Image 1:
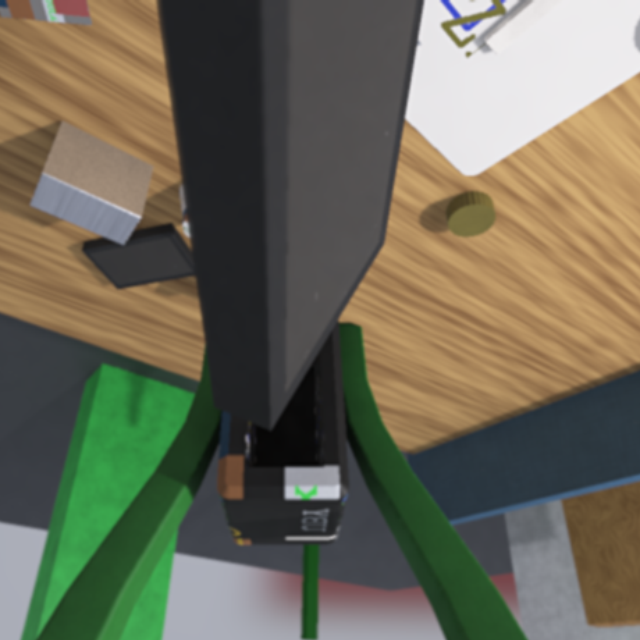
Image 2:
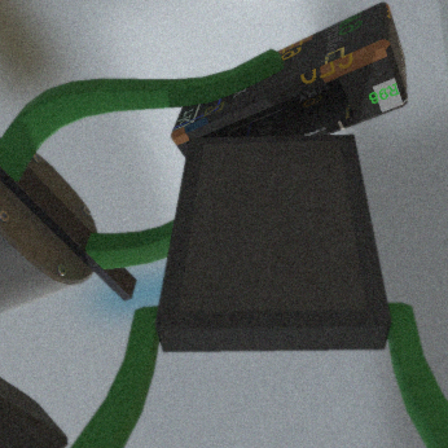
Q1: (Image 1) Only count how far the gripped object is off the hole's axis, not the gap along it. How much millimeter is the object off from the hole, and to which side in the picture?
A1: 5.3 mm to the right
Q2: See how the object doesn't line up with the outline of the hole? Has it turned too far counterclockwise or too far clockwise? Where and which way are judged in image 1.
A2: clockwise
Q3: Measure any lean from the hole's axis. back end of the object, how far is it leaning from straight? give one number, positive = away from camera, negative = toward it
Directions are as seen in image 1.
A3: +8°
